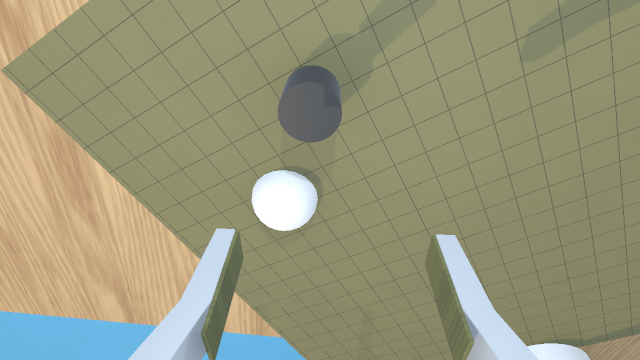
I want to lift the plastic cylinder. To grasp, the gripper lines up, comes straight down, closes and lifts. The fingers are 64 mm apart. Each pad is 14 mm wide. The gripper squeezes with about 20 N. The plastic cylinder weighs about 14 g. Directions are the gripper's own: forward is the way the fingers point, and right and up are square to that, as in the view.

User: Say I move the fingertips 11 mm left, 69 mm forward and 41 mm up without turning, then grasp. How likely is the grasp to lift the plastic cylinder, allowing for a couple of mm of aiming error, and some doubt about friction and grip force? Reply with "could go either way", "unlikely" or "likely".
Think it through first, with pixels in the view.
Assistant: Open fingertips: (238, 64) and (383, 67)
Their height above the table: 13 mm
Way in: clear.
The fingers overlap it by 11 mm from their tips.
They meet a corner or a slope.
That's too steep for friction to hold.
Answer: unlikely

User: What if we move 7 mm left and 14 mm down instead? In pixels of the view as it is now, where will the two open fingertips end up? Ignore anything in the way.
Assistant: (226, 271) and (401, 276)

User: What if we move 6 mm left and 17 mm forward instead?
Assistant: (236, 211) and (402, 215)

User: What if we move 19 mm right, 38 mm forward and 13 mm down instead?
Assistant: (304, 205) and (445, 209)

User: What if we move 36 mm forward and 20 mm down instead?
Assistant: (263, 219) and (401, 223)
